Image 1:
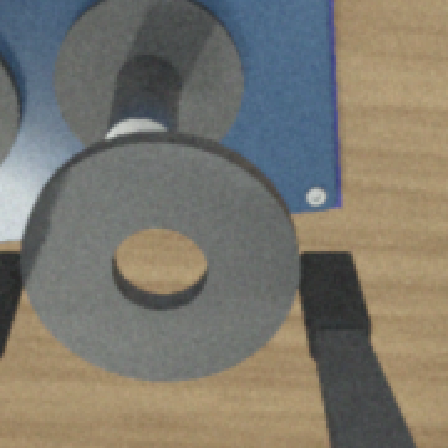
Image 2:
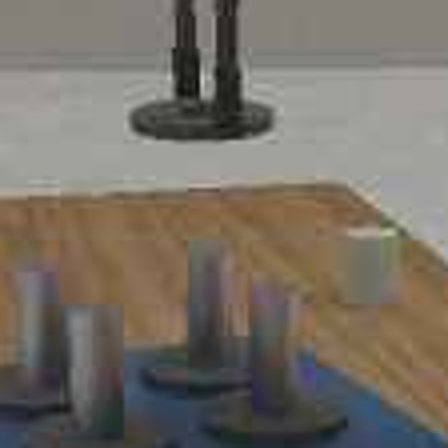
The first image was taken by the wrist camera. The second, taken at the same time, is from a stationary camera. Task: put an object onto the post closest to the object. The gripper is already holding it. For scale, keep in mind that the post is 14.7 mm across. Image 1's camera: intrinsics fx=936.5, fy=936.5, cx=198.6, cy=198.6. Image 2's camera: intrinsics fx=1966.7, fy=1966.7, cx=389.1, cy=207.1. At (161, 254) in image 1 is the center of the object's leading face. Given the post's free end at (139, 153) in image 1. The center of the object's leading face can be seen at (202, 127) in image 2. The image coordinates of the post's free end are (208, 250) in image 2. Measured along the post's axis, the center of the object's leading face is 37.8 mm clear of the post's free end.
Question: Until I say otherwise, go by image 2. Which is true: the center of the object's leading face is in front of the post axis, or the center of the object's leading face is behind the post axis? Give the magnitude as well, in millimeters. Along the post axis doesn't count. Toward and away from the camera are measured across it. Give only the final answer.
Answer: behind, 5.5 mm
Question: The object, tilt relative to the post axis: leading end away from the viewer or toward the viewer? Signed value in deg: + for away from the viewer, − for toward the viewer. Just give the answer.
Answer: +2
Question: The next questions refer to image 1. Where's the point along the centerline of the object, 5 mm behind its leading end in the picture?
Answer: (159, 270)
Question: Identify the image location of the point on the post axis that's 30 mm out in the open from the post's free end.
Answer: (130, 229)
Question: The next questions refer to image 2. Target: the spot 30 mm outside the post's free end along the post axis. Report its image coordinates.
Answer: (206, 155)
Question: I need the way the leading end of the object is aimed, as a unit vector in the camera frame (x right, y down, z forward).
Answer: [-0.01, 0.97, 0.24]
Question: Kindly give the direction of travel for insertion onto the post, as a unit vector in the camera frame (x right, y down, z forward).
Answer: [0.00, 0.98, 0.21]
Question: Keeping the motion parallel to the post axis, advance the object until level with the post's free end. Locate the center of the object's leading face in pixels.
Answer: (204, 246)
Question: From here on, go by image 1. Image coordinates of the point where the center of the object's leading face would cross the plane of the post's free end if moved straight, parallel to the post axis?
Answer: (168, 153)
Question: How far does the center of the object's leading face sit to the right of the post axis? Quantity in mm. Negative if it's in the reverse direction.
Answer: +5.6
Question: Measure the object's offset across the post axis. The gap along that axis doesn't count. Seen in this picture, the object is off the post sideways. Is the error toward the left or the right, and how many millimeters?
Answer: Toward the right, 5.6 mm
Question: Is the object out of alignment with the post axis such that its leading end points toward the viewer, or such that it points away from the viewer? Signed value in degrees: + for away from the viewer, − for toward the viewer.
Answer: 0
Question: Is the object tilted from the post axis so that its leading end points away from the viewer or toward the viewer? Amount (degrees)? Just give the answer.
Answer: 0°
